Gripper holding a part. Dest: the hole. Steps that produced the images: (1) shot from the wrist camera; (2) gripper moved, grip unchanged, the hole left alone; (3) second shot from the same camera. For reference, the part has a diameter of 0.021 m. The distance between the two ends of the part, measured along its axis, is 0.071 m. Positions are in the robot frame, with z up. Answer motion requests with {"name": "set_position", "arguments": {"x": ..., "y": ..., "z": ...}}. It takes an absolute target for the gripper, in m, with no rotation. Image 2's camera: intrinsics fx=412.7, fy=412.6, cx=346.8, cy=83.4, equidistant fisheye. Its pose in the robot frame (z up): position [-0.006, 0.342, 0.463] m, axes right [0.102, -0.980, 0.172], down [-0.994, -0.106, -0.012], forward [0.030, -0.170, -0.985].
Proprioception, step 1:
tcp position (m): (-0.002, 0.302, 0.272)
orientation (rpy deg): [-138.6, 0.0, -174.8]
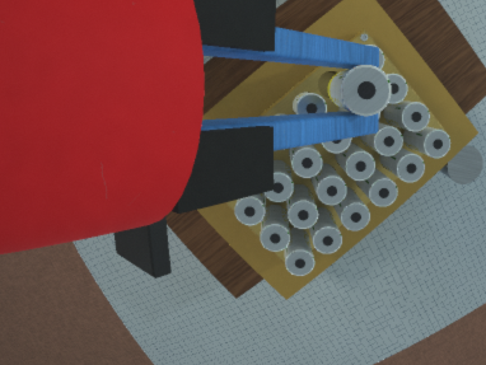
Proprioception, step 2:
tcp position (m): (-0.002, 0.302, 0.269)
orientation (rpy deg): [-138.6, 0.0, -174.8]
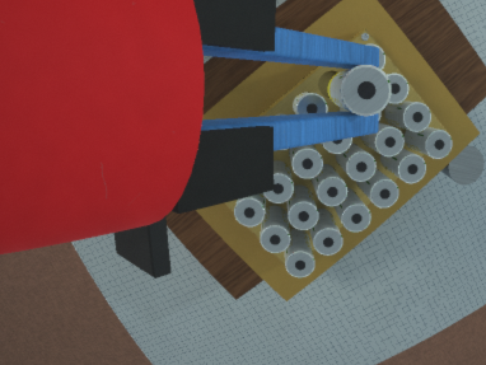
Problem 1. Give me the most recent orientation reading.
[-138.6, 0.0, -174.8]
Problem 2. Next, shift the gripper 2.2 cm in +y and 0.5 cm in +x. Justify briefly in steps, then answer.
Now at (-0.002, 0.302, 0.269)
Move by (0.005, 0.022, 0.000)
x: -0.002 + 0.005 = 0.003
y: 0.302 + 0.022 = 0.324
z: 0.269 + 0.000 = 0.269
=> {"name": "set_position", "arguments": {"x": 0.003, "y": 0.324, "z": 0.269}}
